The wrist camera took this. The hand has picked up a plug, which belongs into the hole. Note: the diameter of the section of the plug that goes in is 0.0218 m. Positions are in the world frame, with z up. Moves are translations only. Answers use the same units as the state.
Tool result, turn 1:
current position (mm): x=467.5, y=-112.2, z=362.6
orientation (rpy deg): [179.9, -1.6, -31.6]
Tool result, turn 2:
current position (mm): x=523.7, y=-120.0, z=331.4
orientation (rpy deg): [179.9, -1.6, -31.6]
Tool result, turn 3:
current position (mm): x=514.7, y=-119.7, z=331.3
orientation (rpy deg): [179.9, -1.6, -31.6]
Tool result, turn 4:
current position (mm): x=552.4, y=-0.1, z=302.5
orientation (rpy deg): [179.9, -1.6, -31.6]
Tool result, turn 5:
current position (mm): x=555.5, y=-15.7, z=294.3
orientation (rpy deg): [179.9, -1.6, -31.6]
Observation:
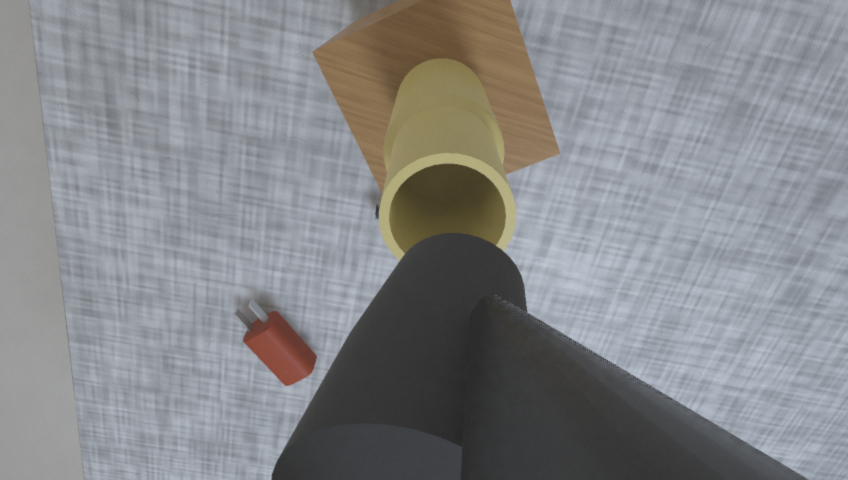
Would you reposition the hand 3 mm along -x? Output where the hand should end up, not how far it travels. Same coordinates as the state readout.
x=552.5, y=-15.7, z=294.3
